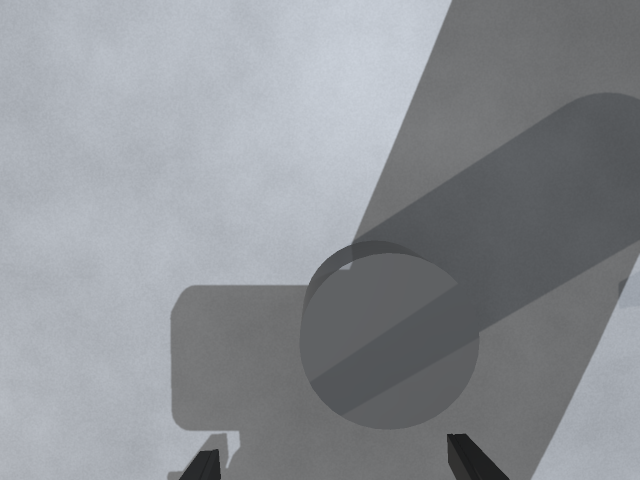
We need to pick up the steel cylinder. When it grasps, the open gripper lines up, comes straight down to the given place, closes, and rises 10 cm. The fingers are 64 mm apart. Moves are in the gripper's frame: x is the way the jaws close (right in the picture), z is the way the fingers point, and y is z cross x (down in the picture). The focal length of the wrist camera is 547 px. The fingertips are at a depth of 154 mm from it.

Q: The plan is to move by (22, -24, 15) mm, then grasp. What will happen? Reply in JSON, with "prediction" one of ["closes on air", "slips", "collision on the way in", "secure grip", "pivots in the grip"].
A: {"prediction": "secure grip"}

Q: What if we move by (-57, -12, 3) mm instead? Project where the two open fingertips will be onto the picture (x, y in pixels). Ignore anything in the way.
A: (19, 431) and (244, 417)

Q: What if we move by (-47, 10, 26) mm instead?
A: (94, 462) and (287, 449)

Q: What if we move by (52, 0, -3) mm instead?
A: (405, 455) and (636, 440)

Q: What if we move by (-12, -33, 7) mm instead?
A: (172, 343) and (394, 328)
